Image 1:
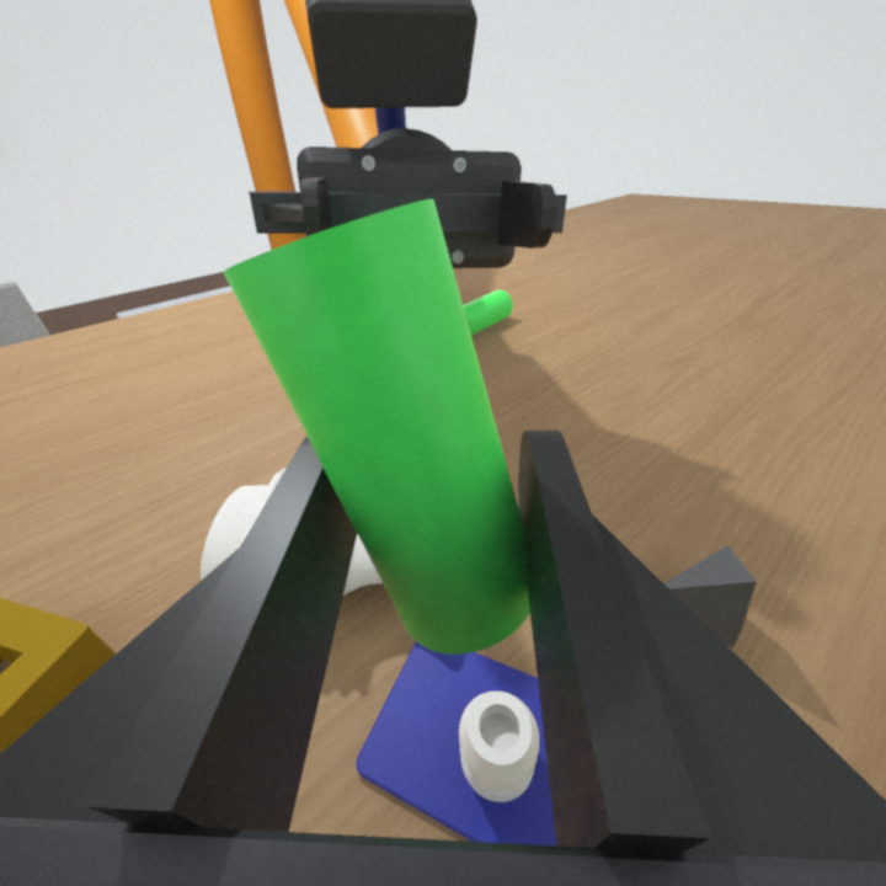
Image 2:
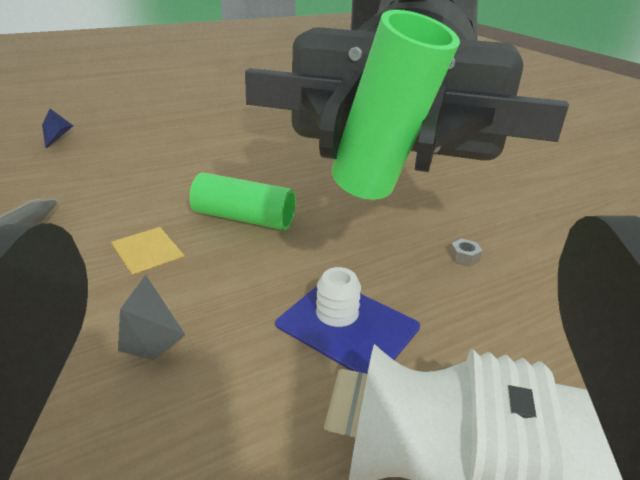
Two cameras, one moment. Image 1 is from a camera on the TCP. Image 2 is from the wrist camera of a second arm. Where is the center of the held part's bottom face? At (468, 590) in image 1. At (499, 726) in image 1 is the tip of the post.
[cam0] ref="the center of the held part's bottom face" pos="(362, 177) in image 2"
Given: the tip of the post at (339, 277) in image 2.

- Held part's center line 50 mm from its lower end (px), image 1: (338, 257)
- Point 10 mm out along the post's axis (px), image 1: (500, 706)
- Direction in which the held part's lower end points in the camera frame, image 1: [0.29, 0.85, 0.44]
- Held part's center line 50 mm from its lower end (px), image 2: (417, 36)
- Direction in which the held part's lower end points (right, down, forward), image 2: [-0.24, 0.69, 0.69]
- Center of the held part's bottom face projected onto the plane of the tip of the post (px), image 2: (353, 284)
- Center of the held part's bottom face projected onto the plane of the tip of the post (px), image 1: (471, 712)
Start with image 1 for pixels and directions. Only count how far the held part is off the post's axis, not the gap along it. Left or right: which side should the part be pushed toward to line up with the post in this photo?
right
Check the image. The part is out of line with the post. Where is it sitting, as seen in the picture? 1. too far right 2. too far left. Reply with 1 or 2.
2
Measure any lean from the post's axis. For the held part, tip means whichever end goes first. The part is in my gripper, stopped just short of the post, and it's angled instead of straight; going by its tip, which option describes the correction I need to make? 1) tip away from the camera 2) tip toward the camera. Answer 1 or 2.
1
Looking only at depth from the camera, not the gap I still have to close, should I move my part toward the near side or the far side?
Toward the near side.
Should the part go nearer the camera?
Yes
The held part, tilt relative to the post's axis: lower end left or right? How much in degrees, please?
Right, 15°
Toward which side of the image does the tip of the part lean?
Right
